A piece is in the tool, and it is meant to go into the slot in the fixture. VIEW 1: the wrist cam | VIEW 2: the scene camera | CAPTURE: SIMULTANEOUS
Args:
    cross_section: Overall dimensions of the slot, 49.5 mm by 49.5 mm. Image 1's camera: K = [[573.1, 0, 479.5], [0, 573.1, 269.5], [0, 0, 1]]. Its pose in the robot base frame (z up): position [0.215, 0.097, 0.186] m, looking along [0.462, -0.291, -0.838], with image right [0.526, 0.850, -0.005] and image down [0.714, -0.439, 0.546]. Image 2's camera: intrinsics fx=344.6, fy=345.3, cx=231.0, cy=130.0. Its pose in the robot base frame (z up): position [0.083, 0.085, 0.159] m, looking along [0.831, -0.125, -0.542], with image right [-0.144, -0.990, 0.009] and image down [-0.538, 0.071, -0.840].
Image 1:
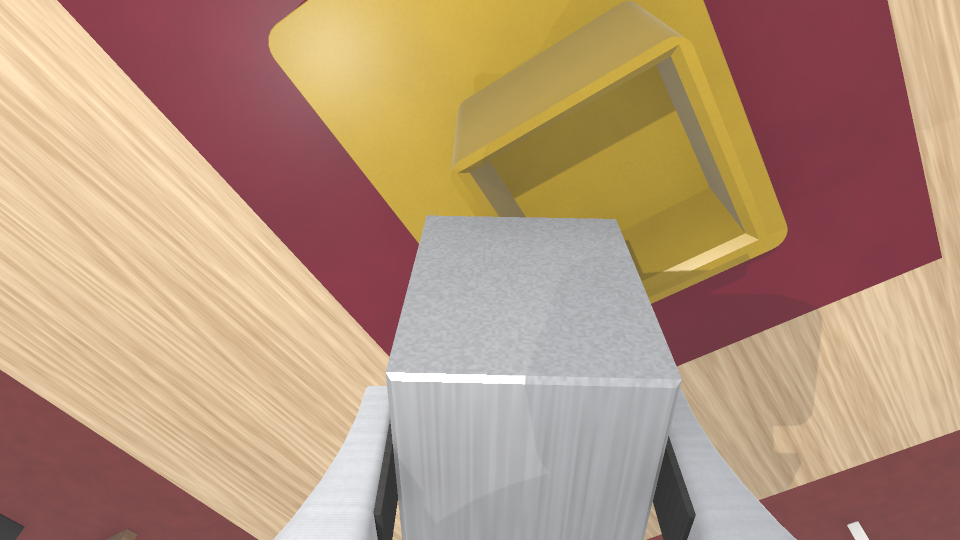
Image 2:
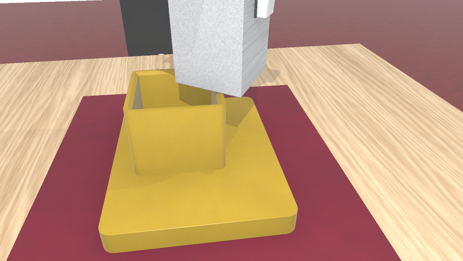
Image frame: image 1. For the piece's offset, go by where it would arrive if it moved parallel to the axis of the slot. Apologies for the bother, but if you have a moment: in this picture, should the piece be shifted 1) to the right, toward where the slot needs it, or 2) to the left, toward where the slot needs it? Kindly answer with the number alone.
1
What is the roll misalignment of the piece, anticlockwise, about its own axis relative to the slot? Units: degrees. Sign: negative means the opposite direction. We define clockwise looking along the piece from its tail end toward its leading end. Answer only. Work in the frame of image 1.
-32.1
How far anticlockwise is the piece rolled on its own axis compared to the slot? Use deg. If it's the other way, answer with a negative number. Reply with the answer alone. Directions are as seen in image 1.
-32.1
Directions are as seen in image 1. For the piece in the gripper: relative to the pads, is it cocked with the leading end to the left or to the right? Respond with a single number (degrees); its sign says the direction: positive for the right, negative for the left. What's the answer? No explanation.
1.4
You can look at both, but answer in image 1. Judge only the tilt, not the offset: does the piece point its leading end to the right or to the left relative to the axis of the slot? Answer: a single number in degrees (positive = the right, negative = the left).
0.6
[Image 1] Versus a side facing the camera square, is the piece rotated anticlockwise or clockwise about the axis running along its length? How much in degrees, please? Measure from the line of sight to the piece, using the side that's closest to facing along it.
Clockwise, 4.6 deg
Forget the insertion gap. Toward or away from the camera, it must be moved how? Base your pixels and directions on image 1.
Toward the camera
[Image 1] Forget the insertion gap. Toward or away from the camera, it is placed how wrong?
Too far away from the camera
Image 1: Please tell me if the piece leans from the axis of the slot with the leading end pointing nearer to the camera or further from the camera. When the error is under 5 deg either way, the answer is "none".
none
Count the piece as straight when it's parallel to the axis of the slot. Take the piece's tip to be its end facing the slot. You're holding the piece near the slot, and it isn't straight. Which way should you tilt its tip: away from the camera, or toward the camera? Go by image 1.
toward
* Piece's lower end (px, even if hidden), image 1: (517, 294)
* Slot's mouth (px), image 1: (613, 207)
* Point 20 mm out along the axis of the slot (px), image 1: (631, 251)
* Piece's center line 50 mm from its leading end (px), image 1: (524, 442)
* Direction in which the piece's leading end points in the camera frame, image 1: [0.03, -0.50, 0.86]
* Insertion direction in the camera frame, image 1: [0.00, -0.55, 0.84]
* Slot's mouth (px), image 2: (175, 86)
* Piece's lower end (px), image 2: (222, 75)
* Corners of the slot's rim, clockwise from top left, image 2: (138, 72), (210, 69), (218, 102), (130, 107)
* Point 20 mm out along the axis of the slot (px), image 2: (172, 56)
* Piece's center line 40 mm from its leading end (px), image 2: (222, 14)
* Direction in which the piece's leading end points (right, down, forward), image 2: [-0.01, 0.81, 0.59]
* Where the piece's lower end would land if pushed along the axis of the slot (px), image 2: (222, 78)
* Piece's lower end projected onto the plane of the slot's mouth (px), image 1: (516, 290)
